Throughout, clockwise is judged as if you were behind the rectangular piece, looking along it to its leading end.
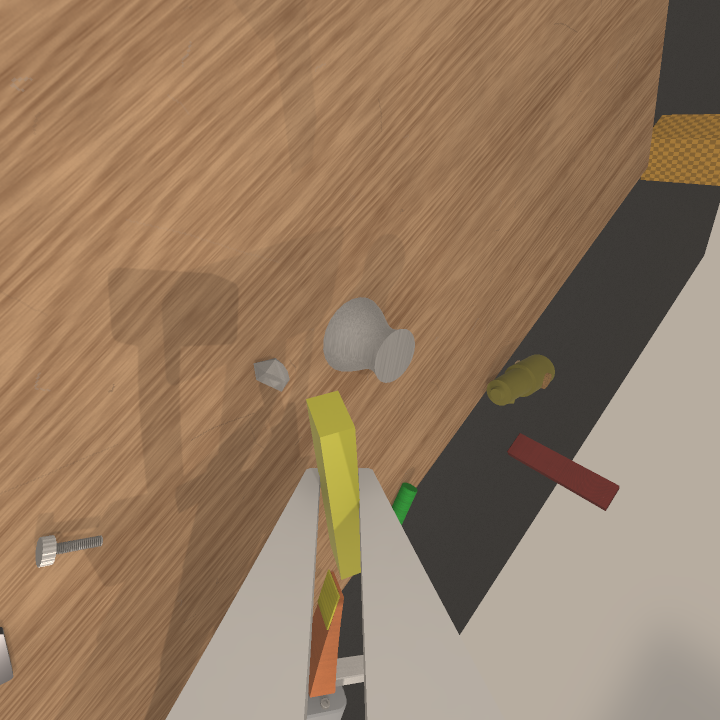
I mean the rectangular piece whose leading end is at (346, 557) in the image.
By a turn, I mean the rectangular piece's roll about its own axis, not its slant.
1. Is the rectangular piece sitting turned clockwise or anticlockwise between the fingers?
anticlockwise
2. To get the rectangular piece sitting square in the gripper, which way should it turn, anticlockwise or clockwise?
clockwise
